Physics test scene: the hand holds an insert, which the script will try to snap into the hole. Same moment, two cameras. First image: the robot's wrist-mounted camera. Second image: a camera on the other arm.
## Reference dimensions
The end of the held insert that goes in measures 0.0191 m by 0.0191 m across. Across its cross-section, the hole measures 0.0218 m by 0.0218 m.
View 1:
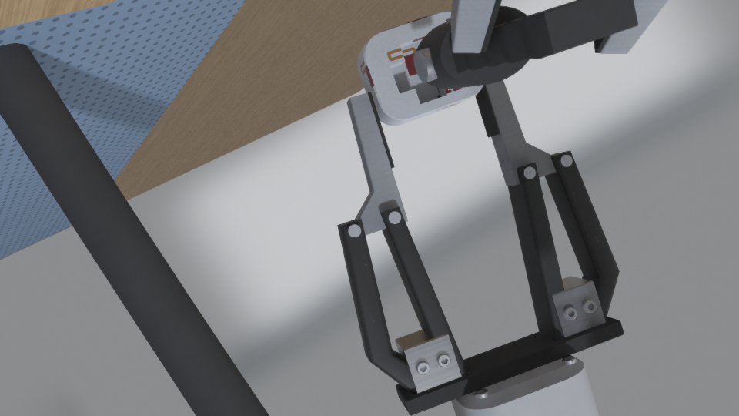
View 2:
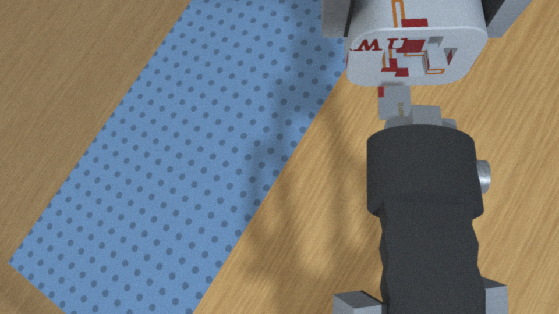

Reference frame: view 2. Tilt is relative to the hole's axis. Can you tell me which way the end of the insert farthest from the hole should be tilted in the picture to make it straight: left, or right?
Right

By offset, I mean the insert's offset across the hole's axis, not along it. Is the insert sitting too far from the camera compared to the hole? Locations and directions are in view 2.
No

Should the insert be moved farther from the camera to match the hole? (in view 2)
Yes

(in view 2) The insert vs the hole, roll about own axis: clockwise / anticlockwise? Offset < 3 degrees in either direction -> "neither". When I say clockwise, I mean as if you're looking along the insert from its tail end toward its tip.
neither

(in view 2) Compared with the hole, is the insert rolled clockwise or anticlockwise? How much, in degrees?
0 degrees

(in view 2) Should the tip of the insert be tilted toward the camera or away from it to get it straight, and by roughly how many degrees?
Toward the camera, 10°

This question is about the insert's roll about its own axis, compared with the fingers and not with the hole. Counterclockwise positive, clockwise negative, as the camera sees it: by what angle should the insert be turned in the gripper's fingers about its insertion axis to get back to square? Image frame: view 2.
-19°

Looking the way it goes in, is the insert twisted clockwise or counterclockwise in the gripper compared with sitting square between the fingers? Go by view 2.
It's twisted counterclockwise in the gripper.
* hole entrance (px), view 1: [423, 70]
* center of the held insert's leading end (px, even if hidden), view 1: [450, 55]
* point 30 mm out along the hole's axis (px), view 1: [447, 49]
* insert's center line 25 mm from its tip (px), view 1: [486, 46]
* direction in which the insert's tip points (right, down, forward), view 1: [-0.28, -0.13, 0.95]
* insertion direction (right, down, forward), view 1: [-0.15, -0.02, 0.99]
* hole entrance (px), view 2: [417, 58]
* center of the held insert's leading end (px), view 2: [418, 124]
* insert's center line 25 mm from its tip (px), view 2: [423, 202]
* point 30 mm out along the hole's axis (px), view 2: [428, 147]
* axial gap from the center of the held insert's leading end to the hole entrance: 23.2 mm
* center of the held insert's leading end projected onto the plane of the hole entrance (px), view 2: [410, 55]
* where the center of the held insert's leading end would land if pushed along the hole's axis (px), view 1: [431, 71]

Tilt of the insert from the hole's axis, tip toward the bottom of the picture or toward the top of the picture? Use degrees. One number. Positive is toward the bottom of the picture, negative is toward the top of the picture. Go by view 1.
-7

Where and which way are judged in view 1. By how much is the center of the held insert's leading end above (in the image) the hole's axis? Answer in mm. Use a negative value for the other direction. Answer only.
-0.3
